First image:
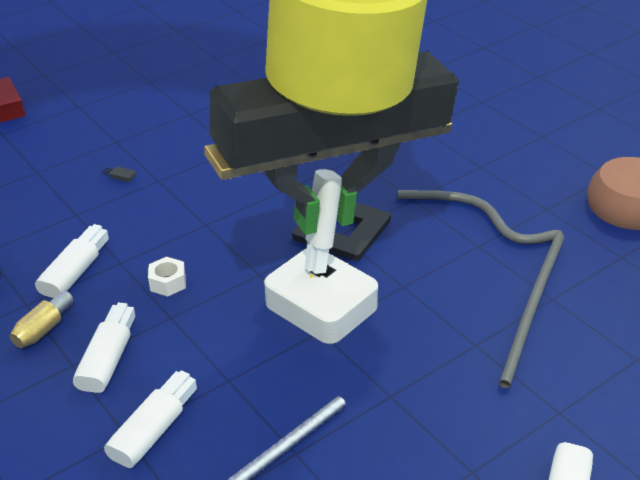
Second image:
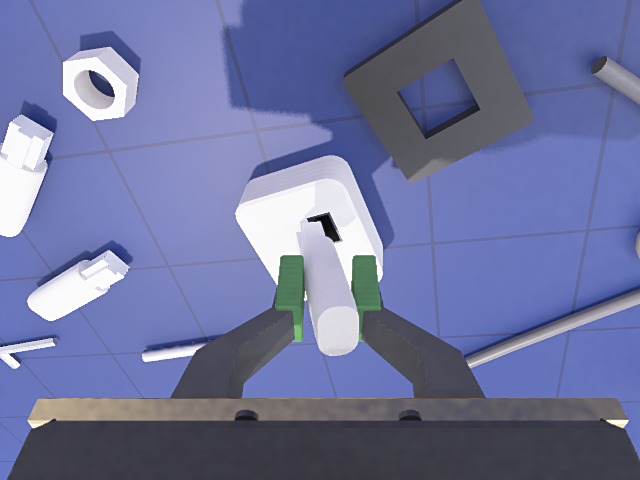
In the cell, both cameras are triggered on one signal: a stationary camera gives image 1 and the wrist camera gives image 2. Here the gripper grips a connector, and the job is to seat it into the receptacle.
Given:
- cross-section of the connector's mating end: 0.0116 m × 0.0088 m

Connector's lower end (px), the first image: (315, 268)
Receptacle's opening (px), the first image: (322, 268)
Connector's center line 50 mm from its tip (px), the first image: (327, 181)
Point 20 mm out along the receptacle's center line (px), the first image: (321, 240)
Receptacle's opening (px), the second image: (325, 230)
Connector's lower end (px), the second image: (311, 236)
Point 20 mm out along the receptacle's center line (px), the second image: (319, 267)
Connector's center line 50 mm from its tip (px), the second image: (336, 323)
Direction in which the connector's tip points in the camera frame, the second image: [-0.16, -0.49, 0.86]
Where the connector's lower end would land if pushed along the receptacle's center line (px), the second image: (312, 231)
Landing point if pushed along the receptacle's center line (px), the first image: (315, 272)
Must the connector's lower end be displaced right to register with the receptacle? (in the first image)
Yes
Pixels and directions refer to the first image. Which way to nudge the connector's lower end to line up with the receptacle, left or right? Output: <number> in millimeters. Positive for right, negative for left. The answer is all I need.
3.7
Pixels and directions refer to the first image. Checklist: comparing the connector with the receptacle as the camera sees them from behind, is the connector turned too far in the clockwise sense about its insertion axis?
Yes
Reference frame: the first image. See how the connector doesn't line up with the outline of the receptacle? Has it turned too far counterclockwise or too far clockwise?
clockwise
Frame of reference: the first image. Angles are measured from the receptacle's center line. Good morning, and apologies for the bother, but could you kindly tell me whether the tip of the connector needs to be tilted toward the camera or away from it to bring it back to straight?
Away
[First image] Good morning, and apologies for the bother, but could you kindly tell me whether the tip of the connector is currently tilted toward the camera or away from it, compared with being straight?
Toward
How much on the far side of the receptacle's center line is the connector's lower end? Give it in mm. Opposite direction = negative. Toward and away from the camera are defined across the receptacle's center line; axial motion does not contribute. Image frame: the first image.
-3.0
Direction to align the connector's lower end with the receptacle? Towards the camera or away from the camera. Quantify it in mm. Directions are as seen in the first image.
Away, 3.0 mm
